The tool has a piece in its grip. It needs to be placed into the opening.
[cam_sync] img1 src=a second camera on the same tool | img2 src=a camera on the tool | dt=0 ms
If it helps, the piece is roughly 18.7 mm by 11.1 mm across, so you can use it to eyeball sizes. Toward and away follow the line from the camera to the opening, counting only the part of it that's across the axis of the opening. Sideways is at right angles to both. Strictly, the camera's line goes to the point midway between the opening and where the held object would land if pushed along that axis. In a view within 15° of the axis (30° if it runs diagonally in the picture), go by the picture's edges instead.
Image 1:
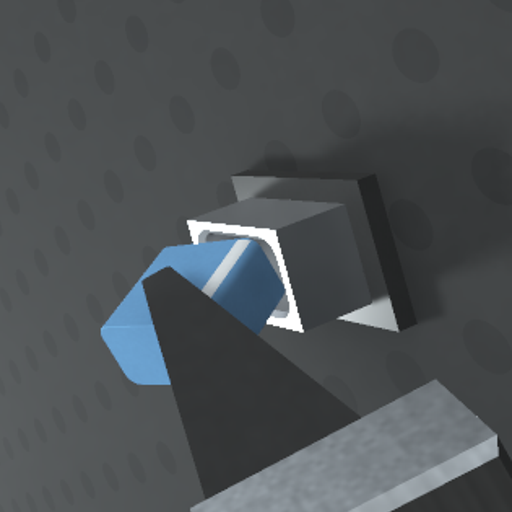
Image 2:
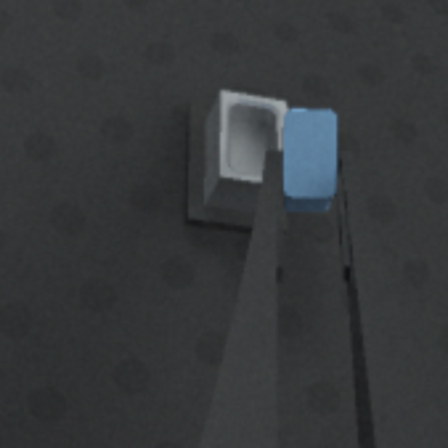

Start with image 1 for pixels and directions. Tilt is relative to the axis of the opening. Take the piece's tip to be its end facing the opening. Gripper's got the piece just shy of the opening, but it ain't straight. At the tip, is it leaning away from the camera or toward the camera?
Away
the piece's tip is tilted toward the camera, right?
no
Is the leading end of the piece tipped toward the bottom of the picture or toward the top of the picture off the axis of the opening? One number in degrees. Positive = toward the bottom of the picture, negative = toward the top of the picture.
-23
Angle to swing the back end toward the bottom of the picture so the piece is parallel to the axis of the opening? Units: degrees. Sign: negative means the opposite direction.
-23
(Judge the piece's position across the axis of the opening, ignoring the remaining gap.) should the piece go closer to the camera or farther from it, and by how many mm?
farther from the camera, 18.5 mm
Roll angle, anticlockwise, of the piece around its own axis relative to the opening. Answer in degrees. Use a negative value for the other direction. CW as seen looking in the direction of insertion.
1
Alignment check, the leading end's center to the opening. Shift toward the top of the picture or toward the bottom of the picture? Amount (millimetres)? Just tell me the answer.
down, 1.5 mm
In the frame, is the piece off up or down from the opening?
up
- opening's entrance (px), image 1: (241, 272)
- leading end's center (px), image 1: (221, 270)
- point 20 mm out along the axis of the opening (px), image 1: (147, 308)
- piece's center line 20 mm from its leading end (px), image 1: (163, 352)
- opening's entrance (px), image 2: (254, 137)
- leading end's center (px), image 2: (305, 171)
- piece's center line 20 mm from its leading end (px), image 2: (309, 153)
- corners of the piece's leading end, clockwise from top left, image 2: (282, 131), (330, 132), (329, 212), (281, 211)
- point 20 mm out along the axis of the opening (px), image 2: (281, 92)
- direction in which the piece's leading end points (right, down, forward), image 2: [-0.07, 0.26, 0.96]
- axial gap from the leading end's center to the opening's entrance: 14.7 mm
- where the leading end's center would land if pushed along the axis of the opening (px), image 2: (284, 201)
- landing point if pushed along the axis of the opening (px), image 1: (295, 242)
